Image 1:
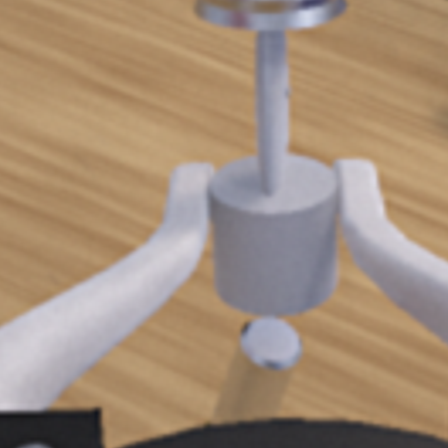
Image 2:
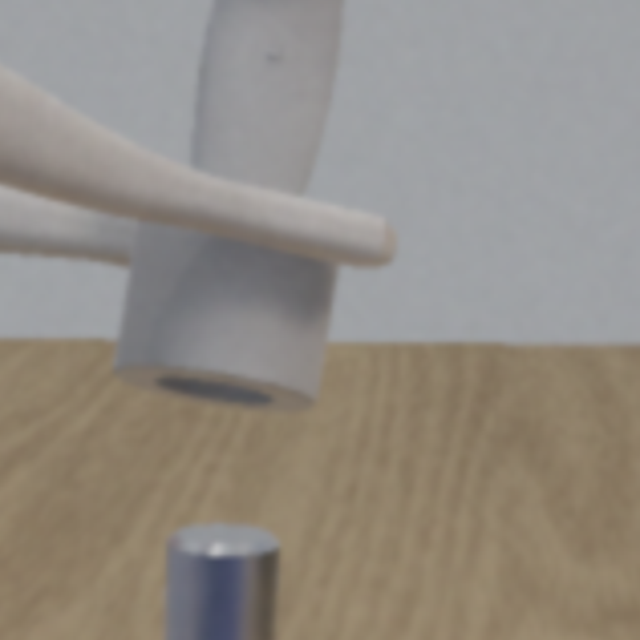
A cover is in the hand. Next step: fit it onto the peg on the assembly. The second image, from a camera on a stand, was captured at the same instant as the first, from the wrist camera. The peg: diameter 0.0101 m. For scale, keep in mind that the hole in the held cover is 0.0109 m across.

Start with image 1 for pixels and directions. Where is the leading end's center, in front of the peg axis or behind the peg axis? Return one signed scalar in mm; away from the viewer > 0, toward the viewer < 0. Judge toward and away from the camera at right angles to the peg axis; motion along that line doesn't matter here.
-1

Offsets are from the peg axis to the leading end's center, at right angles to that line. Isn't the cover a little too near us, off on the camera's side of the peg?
Yes

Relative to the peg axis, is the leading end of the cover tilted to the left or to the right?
right

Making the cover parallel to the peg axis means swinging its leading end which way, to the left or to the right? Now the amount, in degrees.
18° left

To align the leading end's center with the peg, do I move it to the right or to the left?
right

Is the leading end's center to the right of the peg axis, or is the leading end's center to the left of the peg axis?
left

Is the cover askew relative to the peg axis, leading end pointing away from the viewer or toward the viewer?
toward

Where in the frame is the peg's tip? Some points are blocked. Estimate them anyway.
[272, 338]

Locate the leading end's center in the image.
[275, 282]

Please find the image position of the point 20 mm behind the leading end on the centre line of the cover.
[273, 160]

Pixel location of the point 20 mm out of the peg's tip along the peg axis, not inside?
[306, 249]

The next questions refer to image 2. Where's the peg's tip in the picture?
[223, 534]

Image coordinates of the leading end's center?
[213, 390]

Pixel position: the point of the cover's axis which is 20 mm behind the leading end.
[250, 171]

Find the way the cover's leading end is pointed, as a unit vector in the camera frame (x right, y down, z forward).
[-0.17, 0.98, -0.07]

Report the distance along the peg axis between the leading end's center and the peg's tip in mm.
12 mm

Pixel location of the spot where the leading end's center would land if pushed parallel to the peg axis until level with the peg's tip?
[210, 527]

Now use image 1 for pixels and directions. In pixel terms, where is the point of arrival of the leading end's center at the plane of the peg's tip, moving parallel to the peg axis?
[255, 337]

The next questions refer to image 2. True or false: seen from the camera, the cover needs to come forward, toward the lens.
True

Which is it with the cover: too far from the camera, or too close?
Too far from the camera, 3 mm.

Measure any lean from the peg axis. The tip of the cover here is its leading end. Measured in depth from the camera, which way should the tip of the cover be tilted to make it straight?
Away from the camera
